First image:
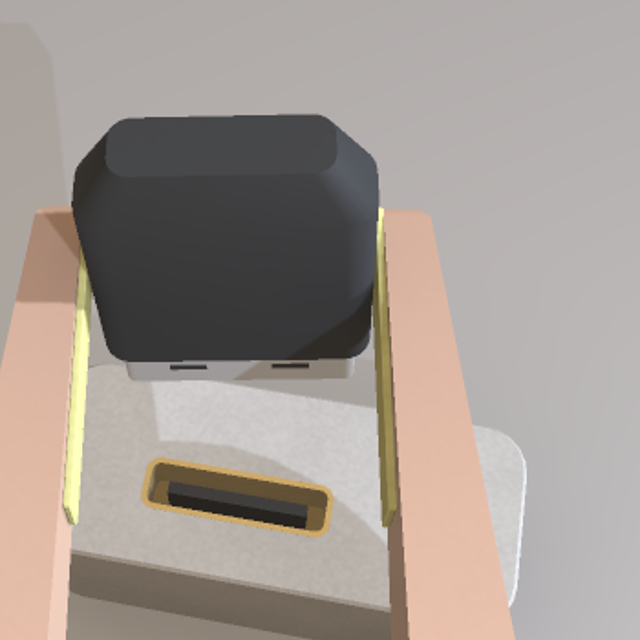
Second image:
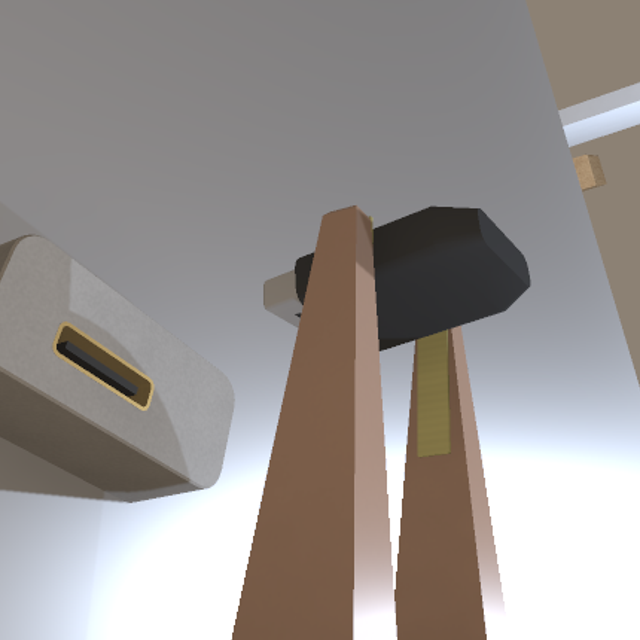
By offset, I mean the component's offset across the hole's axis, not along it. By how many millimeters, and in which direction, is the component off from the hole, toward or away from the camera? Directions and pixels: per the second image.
0.6 mm away from the camera
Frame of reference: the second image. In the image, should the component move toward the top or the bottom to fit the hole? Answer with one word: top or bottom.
top
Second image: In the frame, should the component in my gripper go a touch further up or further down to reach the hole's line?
up
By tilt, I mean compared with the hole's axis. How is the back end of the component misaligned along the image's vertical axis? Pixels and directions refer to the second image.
Tilted up
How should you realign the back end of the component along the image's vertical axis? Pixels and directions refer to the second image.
Tilt it down
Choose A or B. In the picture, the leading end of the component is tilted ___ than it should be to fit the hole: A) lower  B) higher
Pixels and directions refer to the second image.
A
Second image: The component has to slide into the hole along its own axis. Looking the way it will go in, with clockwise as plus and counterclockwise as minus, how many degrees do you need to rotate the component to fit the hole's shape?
+10°
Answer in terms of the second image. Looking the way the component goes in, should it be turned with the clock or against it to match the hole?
With it
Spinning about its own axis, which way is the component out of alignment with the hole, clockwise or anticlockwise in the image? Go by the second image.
It's out anticlockwise.
